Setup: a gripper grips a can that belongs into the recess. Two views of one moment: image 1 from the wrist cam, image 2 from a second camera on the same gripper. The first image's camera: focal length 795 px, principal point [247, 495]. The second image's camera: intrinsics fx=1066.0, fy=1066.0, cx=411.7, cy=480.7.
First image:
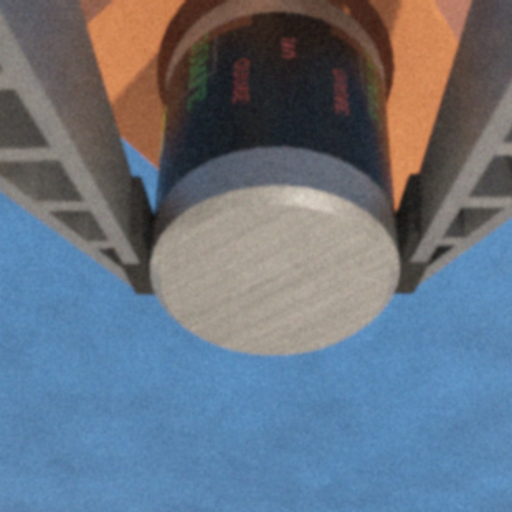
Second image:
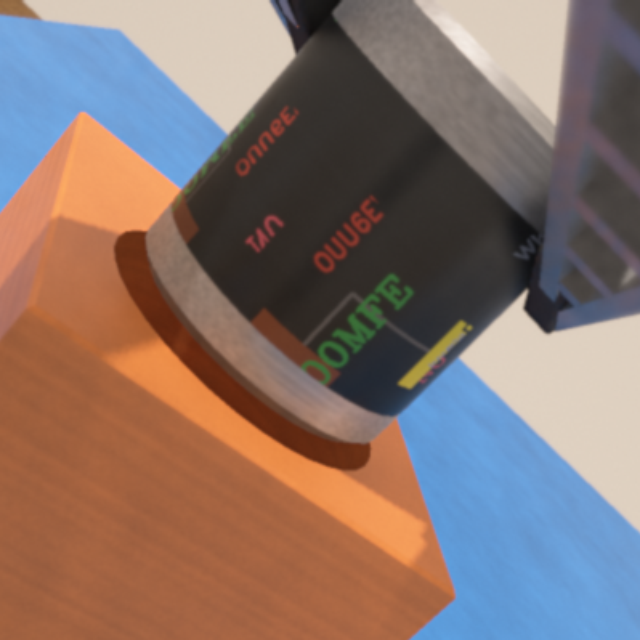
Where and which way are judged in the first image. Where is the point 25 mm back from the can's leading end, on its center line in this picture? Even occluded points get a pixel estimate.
[274, 179]
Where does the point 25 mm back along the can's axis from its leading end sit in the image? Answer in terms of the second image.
[371, 222]
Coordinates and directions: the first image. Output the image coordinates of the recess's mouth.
[274, 83]
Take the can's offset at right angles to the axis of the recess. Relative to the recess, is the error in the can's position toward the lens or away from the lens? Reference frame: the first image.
Away from the lens
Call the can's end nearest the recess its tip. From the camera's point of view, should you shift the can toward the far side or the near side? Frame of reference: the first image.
The near side
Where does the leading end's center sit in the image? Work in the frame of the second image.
[260, 340]
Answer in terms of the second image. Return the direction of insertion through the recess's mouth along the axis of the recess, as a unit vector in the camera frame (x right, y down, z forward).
[-0.69, 0.66, 0.29]
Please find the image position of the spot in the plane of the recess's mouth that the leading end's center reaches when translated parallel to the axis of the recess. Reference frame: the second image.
[253, 348]
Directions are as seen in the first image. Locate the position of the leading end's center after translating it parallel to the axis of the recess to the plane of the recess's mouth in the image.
[274, 87]
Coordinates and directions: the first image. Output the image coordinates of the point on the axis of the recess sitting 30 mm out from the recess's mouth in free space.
[274, 188]
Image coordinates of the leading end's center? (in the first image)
[274, 92]
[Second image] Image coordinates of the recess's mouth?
[251, 348]
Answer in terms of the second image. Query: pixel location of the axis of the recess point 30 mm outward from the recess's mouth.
[384, 204]
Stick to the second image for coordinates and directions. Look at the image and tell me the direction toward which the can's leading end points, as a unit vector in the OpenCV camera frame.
[-0.69, 0.66, 0.29]
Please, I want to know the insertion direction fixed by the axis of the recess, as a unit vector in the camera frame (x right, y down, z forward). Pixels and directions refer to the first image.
[0.02, -0.91, 0.42]
